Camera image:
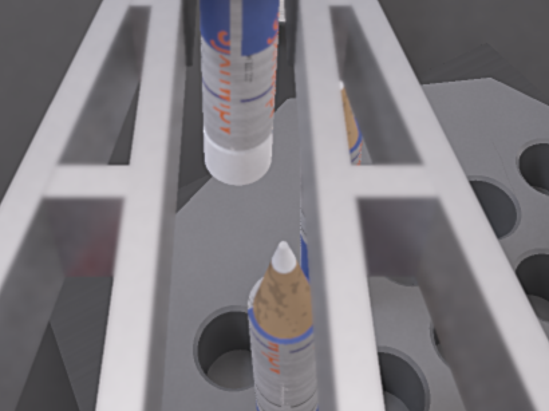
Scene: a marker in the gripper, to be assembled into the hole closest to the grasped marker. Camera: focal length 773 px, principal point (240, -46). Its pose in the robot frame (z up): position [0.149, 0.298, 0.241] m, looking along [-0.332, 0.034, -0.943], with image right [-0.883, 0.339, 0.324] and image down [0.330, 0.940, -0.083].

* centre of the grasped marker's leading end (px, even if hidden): (237, 160)
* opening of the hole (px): (234, 346)
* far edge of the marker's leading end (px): (235, 138)
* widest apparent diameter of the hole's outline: 78 px
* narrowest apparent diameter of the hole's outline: 75 px
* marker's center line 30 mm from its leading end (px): (239, 41)
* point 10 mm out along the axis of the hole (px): (232, 326)
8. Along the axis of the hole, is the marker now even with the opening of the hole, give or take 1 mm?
no
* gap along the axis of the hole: 69.5 mm
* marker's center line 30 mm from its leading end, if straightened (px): (228, 44)
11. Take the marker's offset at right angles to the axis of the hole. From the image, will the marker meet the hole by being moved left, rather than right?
Yes
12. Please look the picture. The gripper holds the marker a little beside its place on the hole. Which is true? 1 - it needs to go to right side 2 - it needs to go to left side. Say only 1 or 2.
2
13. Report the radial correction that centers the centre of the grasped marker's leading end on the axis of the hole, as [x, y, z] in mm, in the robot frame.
[4.9, 0.0, 0.0]
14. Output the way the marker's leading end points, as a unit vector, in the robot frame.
[0.06, 0.76, -0.65]
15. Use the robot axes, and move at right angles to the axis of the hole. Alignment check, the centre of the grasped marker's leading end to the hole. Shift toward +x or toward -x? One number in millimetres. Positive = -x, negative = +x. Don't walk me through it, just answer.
-4.9
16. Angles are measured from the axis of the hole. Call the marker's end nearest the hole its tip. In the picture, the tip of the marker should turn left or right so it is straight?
right
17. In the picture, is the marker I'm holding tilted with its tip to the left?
Yes
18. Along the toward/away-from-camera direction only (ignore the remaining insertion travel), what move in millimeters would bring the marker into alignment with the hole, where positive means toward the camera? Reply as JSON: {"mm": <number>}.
{"mm": 1.9}
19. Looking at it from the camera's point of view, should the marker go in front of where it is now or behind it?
front
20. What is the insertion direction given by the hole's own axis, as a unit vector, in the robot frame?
[0.00, 0.76, -0.65]
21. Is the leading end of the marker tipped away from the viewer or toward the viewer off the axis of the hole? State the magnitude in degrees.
toward, 1 degree
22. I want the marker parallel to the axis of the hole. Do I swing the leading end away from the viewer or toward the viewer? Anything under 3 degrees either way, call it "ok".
ok
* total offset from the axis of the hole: 4.9 mm
